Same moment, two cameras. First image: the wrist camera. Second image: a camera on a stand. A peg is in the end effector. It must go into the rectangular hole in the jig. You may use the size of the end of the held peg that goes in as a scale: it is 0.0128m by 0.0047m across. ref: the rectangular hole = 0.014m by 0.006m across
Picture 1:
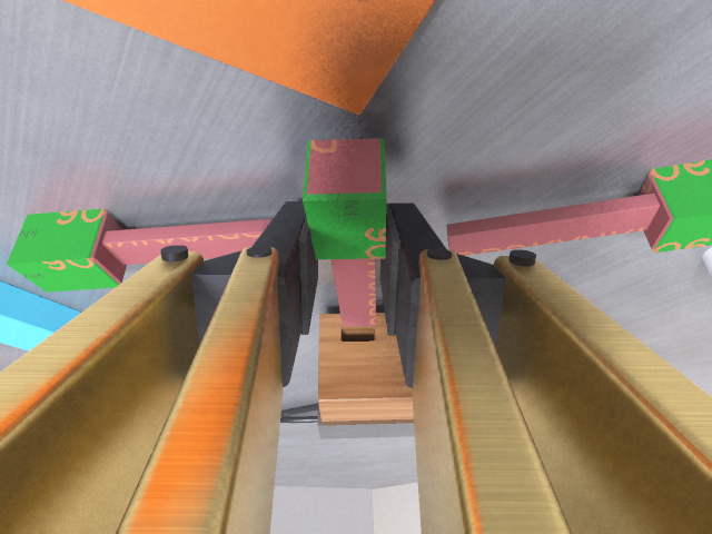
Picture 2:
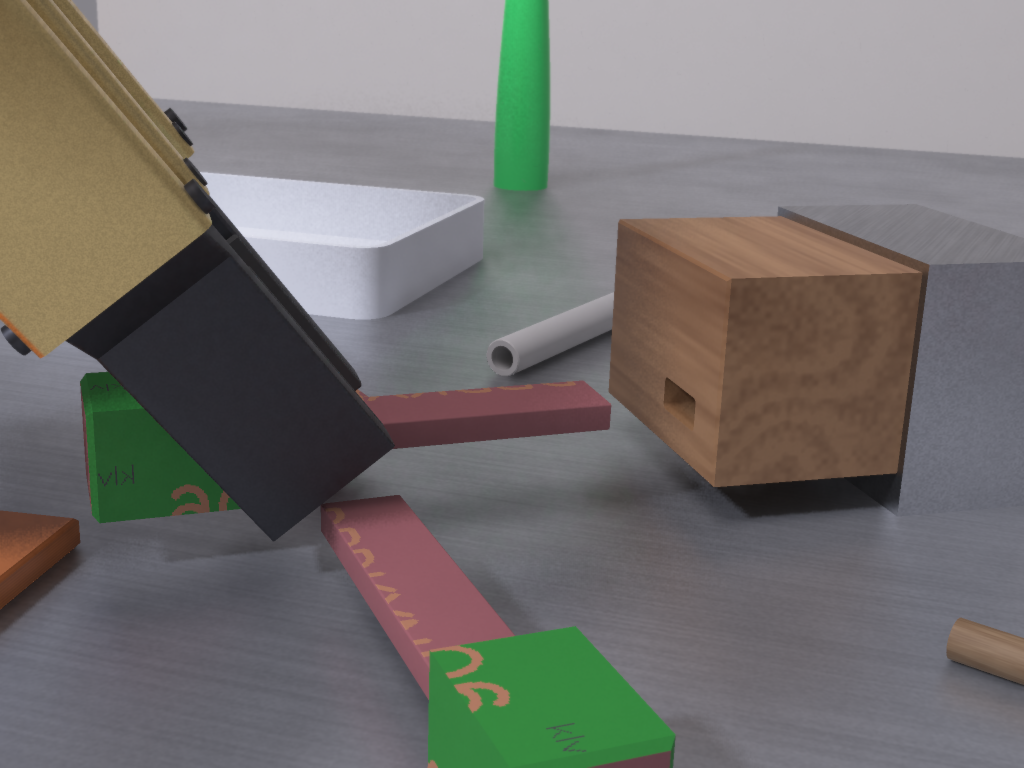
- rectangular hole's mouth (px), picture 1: (358, 334)
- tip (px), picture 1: (359, 320)
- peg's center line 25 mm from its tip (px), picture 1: (356, 290)
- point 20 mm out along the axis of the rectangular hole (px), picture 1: (359, 314)
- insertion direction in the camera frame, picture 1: [-0.03, 0.52, 0.85]
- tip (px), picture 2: (595, 404)
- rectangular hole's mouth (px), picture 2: (679, 403)
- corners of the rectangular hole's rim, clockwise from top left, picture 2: (665, 375), (695, 399), (693, 432), (663, 407)
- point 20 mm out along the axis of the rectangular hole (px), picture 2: (572, 409)
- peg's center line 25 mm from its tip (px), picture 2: (459, 415)
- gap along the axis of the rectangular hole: 16 mm
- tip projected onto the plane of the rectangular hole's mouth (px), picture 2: (679, 399)
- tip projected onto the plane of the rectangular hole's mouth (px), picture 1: (358, 336)
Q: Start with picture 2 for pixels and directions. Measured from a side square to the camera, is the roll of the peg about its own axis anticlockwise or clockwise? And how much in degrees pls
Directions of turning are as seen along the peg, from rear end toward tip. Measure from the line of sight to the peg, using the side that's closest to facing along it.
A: 22° clockwise
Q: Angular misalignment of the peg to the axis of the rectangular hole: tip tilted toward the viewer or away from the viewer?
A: away
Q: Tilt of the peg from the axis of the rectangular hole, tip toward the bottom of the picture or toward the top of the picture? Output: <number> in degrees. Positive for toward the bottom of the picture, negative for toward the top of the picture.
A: -1
